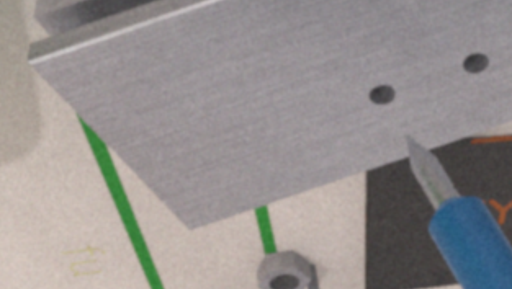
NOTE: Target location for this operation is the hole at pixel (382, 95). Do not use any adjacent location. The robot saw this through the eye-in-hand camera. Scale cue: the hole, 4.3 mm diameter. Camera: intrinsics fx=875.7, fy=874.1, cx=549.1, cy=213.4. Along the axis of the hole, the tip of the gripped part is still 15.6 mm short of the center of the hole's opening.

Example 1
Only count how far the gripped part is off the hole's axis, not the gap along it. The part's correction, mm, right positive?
-2.3 mm
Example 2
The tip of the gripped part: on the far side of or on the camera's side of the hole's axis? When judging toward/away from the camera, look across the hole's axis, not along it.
Camera's side
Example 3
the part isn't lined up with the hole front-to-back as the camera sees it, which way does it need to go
back, away from the camera
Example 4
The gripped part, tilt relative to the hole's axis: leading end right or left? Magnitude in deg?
Left, 15°
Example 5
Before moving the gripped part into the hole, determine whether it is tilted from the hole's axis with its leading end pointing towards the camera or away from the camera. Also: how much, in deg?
Towards, 4°
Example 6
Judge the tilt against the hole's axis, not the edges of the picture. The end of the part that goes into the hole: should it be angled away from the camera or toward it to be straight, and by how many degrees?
Away from the camera, 4°
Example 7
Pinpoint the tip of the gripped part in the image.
[407, 136]
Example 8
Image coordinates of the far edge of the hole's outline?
[384, 104]
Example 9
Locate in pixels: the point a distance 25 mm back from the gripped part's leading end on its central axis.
[486, 266]
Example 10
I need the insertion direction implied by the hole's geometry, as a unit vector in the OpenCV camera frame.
[-0.26, -0.76, 0.59]
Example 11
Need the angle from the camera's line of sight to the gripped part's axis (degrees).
52°
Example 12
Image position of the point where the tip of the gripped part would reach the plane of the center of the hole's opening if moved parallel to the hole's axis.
[391, 65]
